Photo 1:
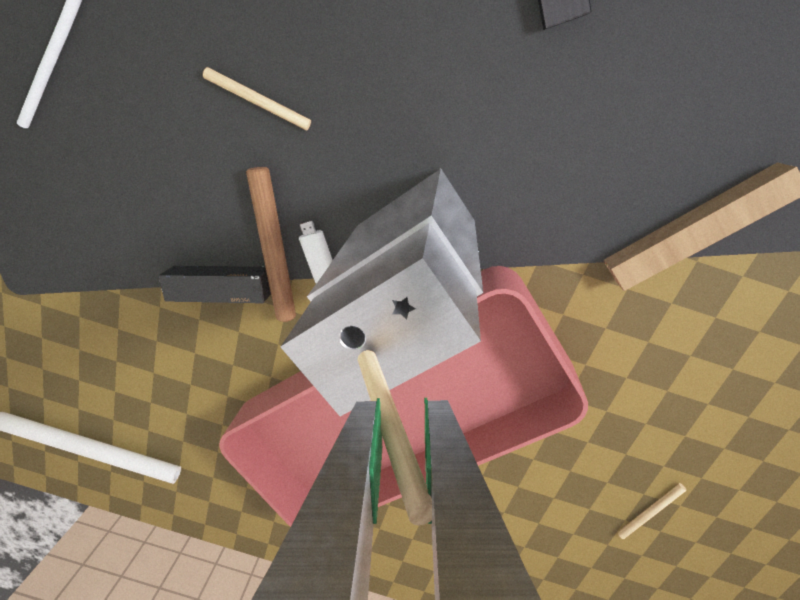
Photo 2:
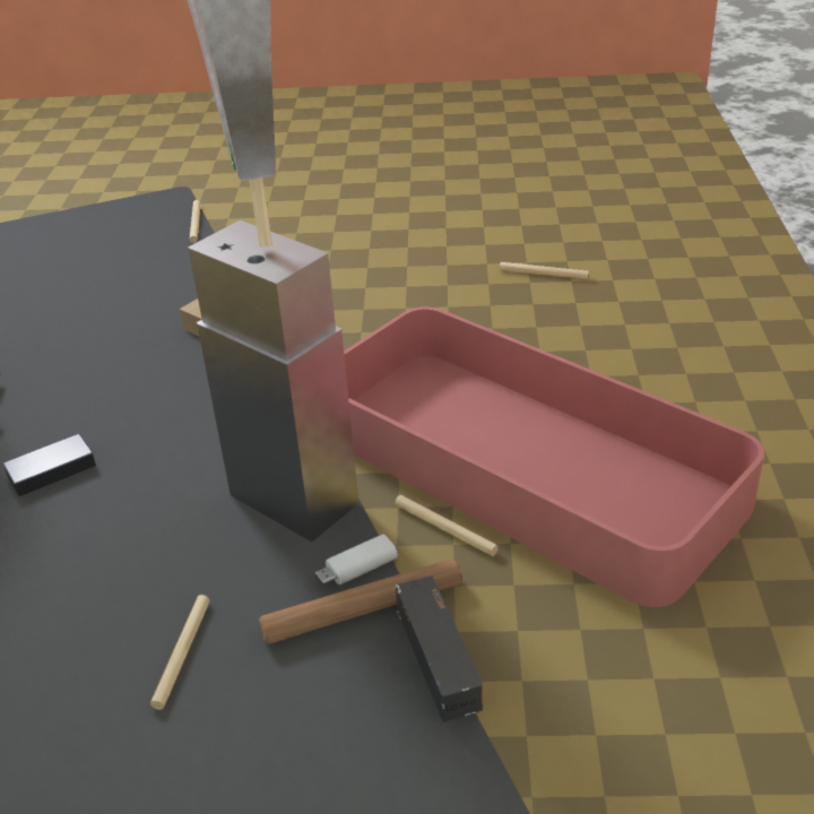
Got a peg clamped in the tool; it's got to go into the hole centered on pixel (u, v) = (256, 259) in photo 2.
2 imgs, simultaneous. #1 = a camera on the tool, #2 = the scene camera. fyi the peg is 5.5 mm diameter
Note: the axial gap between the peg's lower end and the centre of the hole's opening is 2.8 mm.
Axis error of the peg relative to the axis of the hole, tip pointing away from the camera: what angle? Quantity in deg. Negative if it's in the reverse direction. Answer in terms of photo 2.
-21
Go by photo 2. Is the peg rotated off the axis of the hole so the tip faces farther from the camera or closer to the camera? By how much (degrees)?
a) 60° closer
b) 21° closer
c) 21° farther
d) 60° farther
b
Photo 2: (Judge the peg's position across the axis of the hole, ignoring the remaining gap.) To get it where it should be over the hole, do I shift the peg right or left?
left
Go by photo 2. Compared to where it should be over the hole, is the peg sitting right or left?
right
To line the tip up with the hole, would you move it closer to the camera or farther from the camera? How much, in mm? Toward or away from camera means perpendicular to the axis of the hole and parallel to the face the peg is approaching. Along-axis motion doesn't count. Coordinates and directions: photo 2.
Closer, 5.1 mm
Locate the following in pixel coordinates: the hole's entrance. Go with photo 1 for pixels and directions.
(352, 337)
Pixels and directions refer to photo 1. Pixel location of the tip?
(366, 358)
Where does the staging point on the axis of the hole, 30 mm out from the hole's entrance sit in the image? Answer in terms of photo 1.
(328, 396)
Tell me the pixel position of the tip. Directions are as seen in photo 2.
(265, 245)
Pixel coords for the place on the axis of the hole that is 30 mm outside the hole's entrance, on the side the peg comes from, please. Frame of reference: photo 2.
(246, 192)
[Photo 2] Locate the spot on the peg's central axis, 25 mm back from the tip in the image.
(256, 184)
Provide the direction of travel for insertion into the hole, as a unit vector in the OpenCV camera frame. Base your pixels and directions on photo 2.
[0.05, 0.80, 0.60]
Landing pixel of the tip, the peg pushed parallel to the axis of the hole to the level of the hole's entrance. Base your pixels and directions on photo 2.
(266, 251)
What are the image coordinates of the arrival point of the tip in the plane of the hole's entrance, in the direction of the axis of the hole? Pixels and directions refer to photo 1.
(368, 353)
